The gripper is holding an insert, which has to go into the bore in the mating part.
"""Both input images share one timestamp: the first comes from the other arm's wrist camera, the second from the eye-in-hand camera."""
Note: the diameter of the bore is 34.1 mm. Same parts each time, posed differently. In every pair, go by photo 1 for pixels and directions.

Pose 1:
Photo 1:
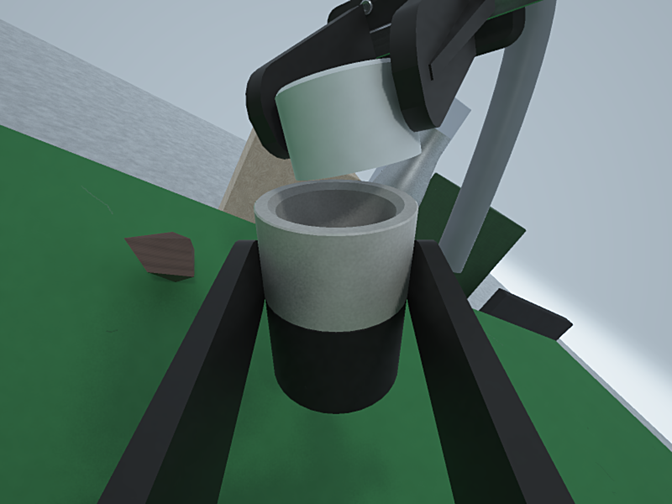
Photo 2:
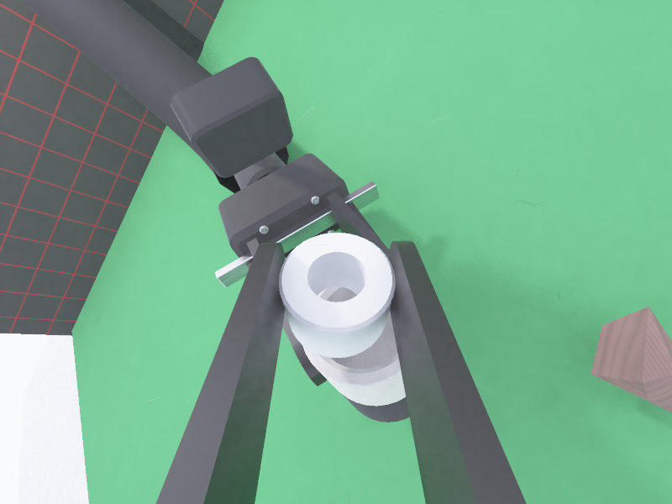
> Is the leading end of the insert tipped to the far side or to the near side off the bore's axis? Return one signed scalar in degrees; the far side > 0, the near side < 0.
-8

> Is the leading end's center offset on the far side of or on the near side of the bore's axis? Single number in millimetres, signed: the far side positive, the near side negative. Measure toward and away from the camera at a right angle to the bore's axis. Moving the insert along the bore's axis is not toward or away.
-2

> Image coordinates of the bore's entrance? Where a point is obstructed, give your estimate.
[335, 200]

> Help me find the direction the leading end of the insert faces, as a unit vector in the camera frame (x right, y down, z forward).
[0.21, 0.92, 0.33]

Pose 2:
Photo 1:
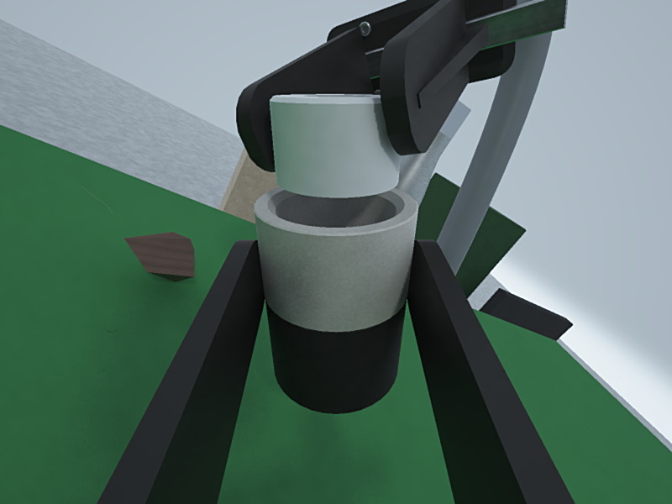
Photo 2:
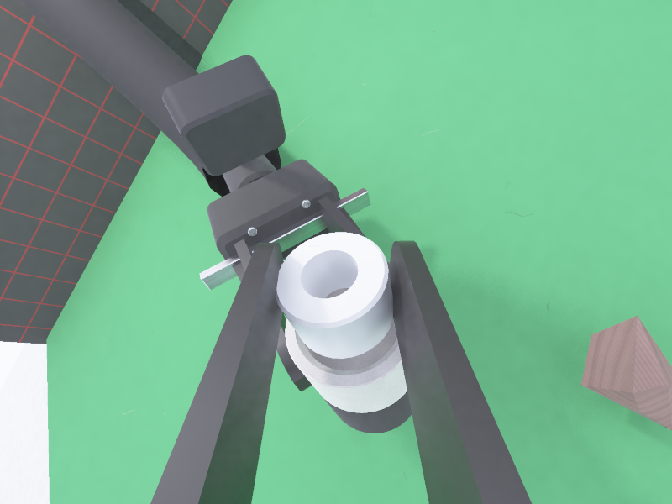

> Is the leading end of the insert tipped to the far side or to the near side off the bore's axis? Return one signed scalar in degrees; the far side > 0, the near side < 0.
0

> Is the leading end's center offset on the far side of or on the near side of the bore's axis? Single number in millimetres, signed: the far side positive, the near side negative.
0

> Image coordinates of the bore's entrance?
[335, 200]

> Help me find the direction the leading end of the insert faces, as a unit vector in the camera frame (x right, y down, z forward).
[0.00, 0.89, 0.46]
